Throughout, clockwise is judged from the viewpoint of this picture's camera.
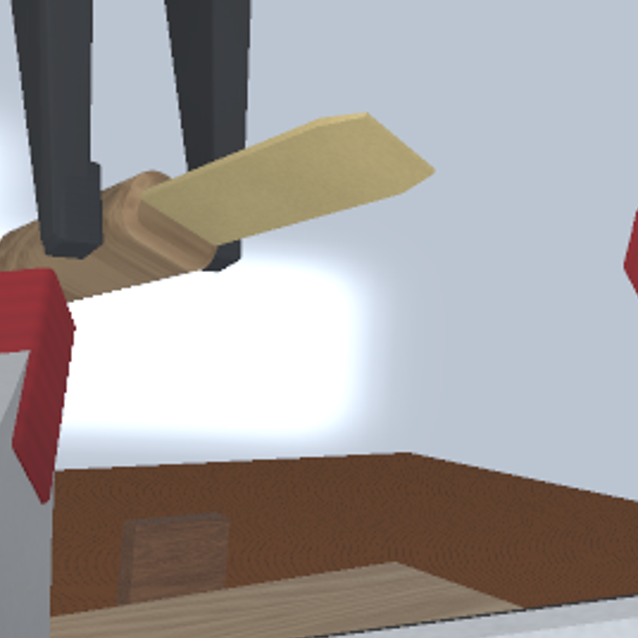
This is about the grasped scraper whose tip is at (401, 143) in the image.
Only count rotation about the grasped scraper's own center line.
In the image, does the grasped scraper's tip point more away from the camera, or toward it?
toward
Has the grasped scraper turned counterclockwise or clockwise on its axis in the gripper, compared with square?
clockwise
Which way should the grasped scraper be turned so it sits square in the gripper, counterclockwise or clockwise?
counterclockwise
